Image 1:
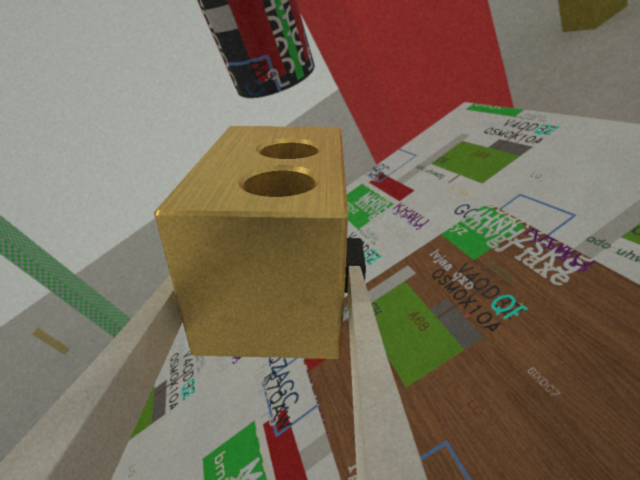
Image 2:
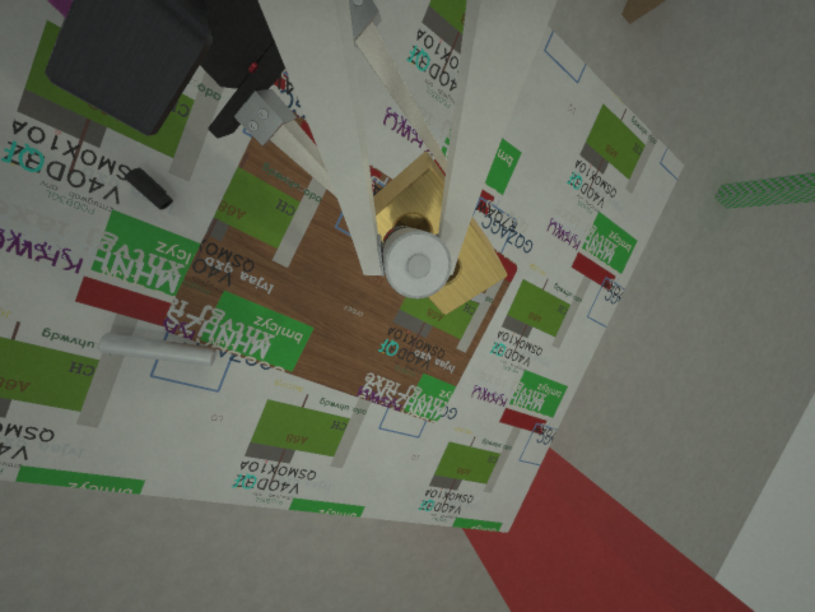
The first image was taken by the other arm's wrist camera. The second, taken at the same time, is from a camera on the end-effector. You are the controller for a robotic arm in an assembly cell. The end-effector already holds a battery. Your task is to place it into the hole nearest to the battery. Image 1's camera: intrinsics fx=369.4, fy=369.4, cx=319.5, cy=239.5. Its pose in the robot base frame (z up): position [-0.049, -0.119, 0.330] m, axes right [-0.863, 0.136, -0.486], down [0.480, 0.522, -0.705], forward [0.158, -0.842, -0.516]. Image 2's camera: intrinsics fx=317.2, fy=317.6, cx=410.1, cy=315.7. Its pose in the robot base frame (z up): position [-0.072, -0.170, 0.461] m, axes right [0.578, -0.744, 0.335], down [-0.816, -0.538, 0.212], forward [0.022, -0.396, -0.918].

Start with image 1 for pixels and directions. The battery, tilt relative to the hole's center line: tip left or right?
right
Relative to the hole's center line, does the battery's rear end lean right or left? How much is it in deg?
left, 17°
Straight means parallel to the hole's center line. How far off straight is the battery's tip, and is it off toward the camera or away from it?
9°, away from the camera
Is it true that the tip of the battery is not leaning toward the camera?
Yes
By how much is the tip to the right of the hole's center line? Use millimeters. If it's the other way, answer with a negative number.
0.6
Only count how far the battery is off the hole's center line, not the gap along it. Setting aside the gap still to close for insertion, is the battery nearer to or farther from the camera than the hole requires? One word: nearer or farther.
nearer
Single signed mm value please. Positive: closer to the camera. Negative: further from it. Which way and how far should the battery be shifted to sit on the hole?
-6.7
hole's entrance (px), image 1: (279, 179)
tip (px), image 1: (276, 79)
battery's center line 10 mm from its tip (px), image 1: (259, 31)
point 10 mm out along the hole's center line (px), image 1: (277, 143)
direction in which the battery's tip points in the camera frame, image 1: [0.27, 0.70, 0.66]
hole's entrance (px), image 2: (412, 233)
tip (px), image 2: (401, 246)
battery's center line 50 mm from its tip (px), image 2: (412, 259)
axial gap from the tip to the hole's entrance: 26.6 mm
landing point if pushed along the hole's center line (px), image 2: (402, 225)
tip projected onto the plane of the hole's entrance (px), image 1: (282, 189)
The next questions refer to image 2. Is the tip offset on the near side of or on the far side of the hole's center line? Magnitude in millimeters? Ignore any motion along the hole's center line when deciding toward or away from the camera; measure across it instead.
near side, 4.1 mm
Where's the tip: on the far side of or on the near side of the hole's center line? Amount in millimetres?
near side, 4.1 mm
